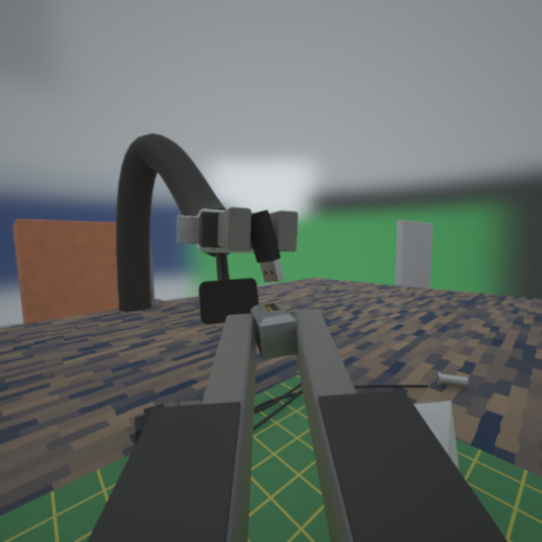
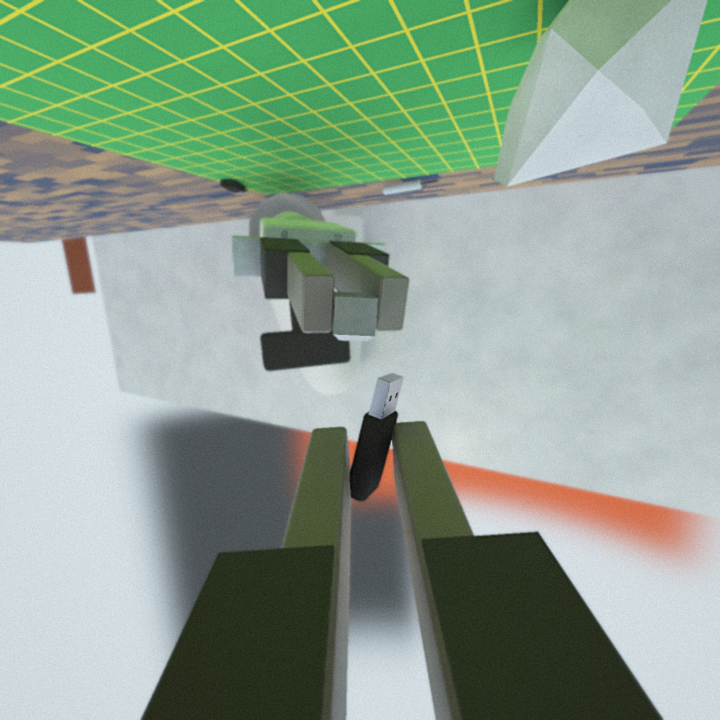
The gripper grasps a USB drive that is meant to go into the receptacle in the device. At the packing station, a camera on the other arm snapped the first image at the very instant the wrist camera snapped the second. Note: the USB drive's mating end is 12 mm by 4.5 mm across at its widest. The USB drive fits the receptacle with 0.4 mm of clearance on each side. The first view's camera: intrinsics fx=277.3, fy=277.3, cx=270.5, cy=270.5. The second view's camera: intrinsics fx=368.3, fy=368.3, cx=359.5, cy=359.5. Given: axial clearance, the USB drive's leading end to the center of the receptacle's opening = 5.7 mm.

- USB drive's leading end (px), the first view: (274, 280)
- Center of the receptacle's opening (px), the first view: (271, 307)
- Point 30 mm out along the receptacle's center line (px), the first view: (265, 239)
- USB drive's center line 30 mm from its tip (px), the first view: (260, 229)
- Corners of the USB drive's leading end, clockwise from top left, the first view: (264, 282), (269, 280), (284, 279), (278, 281)
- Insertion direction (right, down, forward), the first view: [0.10, 0.99, 0.13]
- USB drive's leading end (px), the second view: (391, 377)
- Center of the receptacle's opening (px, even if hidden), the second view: (354, 337)
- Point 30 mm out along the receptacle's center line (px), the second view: (350, 409)
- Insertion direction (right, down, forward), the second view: [0.06, -0.97, -0.24]
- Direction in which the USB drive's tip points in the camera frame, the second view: [0.22, -0.95, -0.21]
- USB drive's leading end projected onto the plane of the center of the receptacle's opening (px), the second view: (392, 359)
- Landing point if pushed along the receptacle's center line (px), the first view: (275, 290)

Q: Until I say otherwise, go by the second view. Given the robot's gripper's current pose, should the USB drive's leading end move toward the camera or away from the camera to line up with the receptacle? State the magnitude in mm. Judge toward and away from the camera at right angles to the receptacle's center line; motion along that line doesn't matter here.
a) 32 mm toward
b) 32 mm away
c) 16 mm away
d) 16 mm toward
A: b

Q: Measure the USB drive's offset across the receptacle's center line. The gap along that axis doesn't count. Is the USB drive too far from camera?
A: No

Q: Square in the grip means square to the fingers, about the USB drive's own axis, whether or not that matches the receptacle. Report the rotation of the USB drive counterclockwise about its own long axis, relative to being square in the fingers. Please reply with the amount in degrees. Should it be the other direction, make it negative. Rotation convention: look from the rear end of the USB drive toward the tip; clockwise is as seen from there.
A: 27

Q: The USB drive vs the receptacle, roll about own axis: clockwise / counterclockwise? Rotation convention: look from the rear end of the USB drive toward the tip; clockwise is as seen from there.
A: Counterclockwise

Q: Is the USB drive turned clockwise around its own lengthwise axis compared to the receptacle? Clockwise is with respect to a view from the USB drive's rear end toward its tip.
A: No

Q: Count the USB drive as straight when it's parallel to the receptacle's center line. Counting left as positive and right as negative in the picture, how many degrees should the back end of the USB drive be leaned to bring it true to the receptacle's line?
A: -9°

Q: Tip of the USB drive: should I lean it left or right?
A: Left.

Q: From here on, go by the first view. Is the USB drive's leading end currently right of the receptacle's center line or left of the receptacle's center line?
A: Right

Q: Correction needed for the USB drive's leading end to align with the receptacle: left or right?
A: Left
